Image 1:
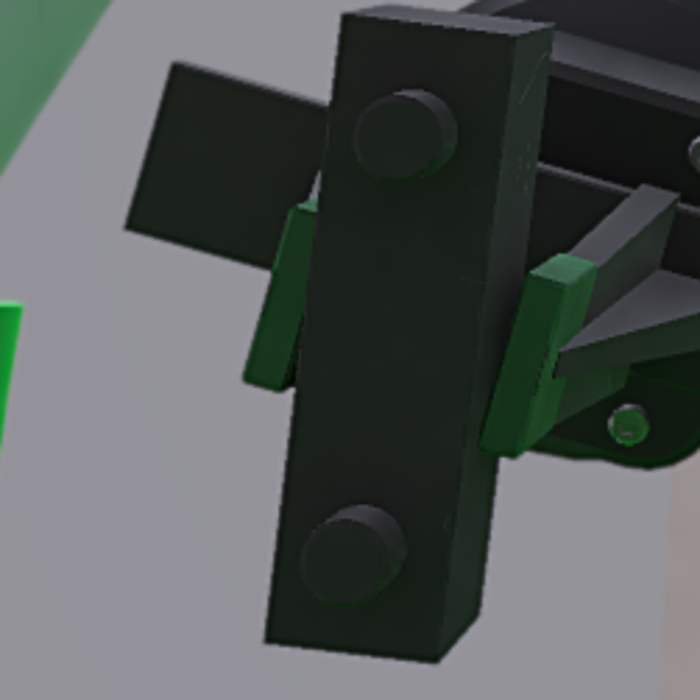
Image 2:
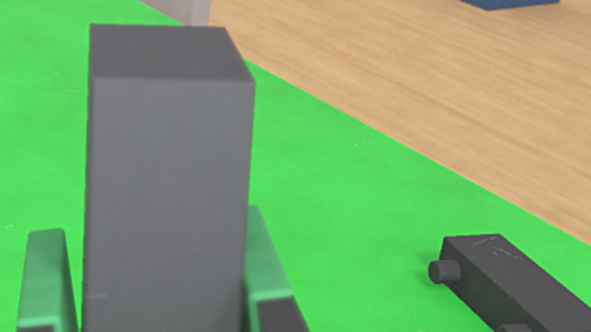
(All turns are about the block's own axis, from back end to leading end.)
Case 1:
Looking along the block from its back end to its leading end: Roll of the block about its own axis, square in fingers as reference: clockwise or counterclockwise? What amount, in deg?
clockwise, 8.9°
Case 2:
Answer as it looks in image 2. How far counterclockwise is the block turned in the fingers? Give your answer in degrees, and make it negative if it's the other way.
-8.9
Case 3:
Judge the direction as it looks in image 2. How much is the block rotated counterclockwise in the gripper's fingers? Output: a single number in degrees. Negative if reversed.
-8.9
